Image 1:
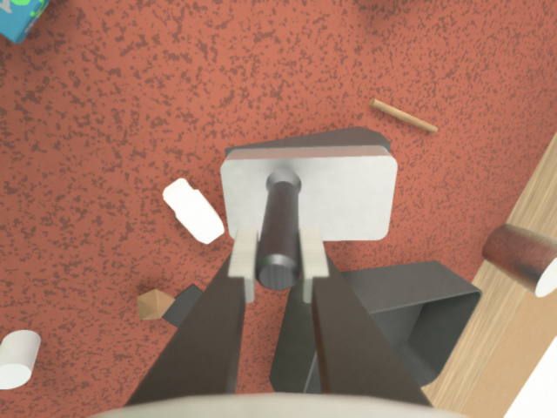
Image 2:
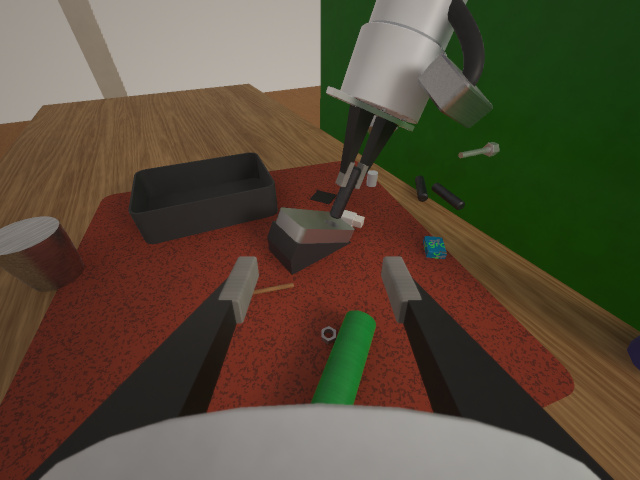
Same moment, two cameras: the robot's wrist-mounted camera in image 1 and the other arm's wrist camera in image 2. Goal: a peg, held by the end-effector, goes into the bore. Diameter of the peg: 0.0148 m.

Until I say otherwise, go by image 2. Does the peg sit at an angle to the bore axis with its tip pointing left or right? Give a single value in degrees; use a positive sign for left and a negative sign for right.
0
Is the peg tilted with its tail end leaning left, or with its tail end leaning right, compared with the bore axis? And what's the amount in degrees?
0 degrees
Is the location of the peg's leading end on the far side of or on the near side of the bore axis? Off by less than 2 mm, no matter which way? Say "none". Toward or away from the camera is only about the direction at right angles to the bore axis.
none
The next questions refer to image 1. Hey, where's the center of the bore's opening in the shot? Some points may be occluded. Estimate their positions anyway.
(283, 185)
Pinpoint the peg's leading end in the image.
(283, 193)
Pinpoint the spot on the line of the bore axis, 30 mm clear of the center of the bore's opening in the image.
(281, 213)
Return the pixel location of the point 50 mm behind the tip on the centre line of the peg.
(278, 254)
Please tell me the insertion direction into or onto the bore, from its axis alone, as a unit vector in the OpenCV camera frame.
[0.05, -0.47, 0.88]
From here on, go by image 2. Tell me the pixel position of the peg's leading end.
(334, 216)
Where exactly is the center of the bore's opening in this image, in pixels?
(331, 223)
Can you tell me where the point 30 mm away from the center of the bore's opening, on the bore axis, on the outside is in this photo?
(341, 200)
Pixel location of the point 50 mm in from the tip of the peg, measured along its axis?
(351, 177)
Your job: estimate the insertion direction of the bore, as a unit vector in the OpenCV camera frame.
[-0.36, 0.85, 0.37]
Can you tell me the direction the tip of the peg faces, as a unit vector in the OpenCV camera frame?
[-0.36, 0.85, 0.38]
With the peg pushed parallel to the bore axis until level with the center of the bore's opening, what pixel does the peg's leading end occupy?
(331, 223)
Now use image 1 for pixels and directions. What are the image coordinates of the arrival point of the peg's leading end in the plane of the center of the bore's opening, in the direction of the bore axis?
(283, 186)
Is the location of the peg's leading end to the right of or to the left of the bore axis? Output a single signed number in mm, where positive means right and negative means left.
0
